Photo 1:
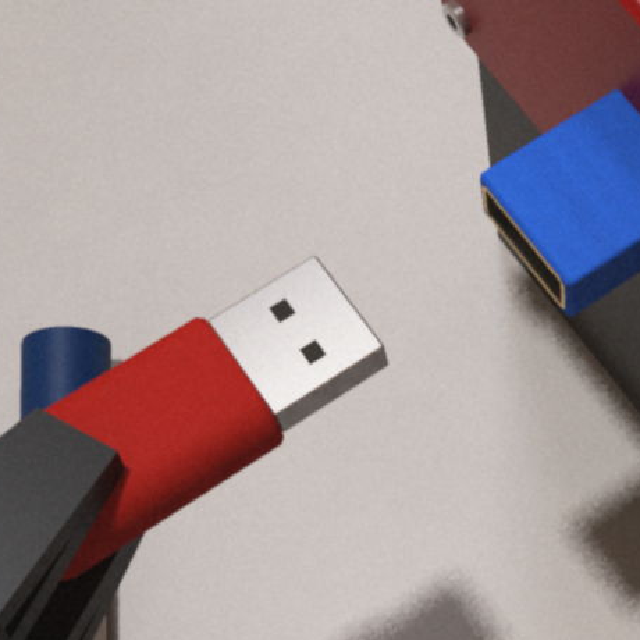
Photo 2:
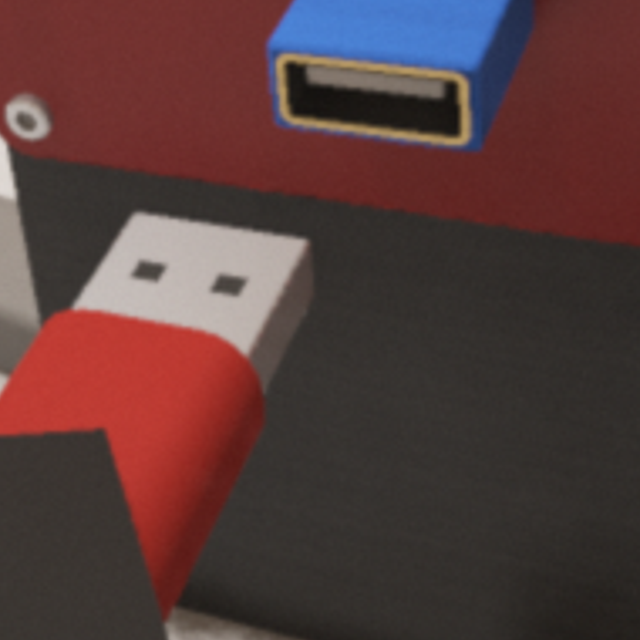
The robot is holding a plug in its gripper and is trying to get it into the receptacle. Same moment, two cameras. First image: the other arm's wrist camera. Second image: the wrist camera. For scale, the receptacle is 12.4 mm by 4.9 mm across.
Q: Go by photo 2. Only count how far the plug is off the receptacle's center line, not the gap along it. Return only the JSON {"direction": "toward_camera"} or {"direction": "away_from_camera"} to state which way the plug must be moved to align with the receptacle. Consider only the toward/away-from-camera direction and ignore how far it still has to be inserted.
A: {"direction": "toward_camera"}

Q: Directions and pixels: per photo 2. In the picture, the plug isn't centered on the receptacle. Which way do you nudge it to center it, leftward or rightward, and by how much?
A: Rightward, 3.7 mm

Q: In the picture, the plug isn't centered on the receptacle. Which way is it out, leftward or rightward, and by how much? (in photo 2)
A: Leftward, 3.7 mm

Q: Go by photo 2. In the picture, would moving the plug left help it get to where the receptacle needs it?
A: No
